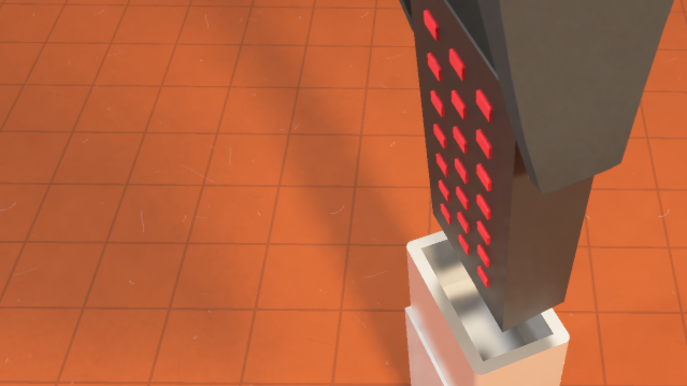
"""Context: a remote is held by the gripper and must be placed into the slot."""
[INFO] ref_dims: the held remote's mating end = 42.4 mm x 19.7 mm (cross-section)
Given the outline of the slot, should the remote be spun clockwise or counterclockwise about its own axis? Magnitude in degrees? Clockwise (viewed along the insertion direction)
3.0° clockwise
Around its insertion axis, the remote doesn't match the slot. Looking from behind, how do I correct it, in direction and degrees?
Clockwise by 3.0°
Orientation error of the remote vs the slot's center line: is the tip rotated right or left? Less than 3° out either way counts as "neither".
neither
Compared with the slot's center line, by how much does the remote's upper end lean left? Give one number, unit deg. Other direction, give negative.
0.8
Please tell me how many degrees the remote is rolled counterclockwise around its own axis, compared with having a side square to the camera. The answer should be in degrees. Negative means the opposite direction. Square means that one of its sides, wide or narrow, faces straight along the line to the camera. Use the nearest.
30.8
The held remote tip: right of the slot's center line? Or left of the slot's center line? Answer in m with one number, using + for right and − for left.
0.003
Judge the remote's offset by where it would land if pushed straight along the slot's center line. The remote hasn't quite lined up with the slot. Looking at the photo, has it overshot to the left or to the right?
It has overshot to the right.
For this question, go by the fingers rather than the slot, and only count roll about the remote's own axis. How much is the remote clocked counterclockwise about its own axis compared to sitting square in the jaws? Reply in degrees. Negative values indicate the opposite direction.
2.1
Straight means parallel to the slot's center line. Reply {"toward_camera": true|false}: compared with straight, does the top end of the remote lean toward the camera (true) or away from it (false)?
{"toward_camera": true}
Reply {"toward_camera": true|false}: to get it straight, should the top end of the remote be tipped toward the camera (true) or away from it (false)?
{"toward_camera": false}
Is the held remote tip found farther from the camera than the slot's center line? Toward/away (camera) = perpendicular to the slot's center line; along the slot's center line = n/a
yes
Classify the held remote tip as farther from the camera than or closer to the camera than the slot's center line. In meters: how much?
0.002 m farther
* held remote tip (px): (496, 257)
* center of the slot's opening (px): (484, 289)
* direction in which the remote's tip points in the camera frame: [0.01, 0.41, 0.91]
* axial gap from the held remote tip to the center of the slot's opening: 0.013 m
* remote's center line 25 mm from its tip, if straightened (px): (501, 196)
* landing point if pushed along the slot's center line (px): (494, 285)
